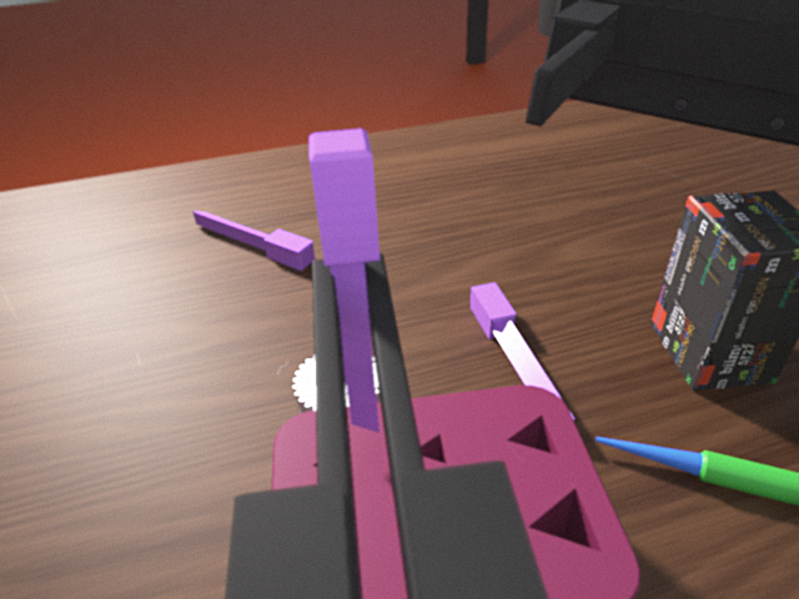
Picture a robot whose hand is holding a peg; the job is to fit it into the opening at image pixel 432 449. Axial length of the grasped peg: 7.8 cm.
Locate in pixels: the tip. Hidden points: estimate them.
[369, 422]
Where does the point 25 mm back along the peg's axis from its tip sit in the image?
[361, 352]
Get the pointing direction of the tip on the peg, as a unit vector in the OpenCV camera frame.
[0.04, 0.78, 0.63]
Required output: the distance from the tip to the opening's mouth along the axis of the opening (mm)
8 mm
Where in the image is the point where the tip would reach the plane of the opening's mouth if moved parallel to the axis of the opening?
[371, 441]
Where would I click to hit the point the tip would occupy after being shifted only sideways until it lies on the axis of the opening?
[432, 430]
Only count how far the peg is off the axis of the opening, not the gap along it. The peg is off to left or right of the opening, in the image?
Left
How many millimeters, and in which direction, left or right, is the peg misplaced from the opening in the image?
16 mm, left
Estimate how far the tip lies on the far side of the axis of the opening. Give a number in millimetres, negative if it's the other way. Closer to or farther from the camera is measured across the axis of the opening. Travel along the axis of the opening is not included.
4
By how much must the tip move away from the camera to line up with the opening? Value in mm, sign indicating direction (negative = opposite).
-4
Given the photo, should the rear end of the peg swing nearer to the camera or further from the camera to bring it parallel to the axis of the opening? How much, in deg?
0°
